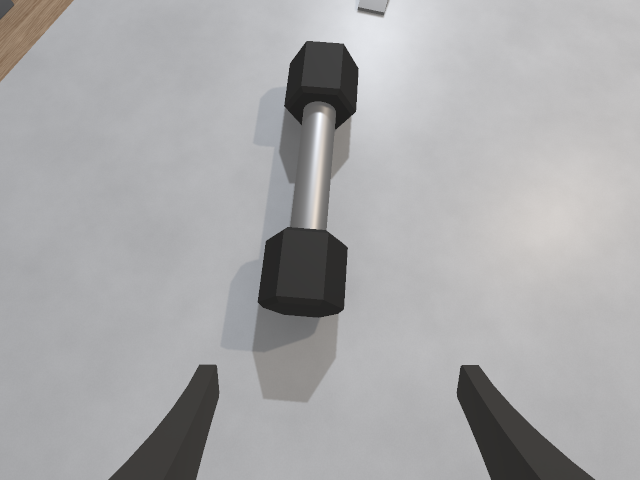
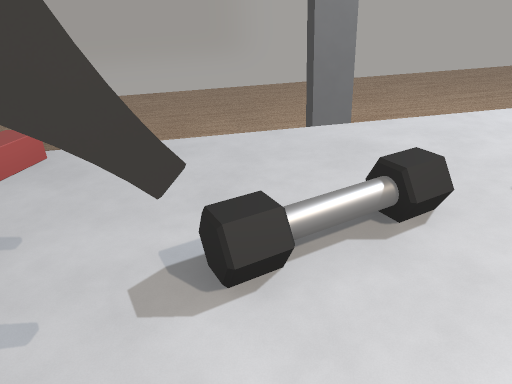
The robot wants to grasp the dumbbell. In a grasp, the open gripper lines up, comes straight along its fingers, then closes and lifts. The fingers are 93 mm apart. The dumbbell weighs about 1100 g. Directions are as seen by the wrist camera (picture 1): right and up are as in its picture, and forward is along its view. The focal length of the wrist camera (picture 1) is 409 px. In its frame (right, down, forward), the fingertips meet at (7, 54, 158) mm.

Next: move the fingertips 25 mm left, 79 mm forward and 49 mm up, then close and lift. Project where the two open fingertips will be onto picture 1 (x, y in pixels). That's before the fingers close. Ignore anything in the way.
(208, 248) and (369, 249)

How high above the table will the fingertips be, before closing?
48 mm

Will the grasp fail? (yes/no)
yes

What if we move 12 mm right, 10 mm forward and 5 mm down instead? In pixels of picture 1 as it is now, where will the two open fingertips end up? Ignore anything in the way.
(254, 382) and (480, 382)

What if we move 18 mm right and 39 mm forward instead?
(275, 351) and (468, 352)

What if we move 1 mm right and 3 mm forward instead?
(223, 376) and (459, 376)

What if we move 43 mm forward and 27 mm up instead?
(239, 294) and (429, 295)
